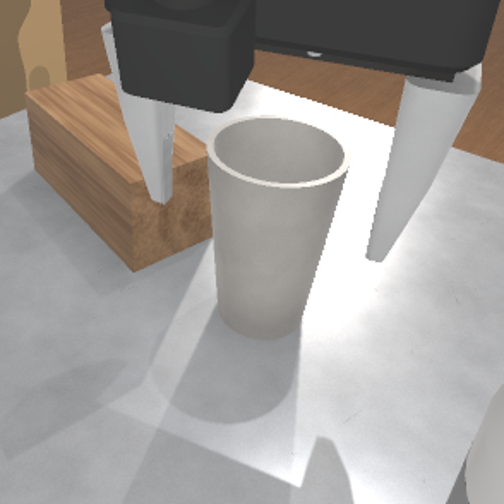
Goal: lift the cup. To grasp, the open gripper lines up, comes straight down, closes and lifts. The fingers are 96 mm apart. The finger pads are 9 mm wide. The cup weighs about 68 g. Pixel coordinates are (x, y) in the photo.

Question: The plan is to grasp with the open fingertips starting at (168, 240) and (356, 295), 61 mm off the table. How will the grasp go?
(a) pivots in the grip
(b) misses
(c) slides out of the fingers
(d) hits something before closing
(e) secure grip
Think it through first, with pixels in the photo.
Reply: Way in: clear.
The fingers overlap it by 48 mm from their tips.
They meet a corner or a slope.
That's too steep for friction to hold.
Answer: c
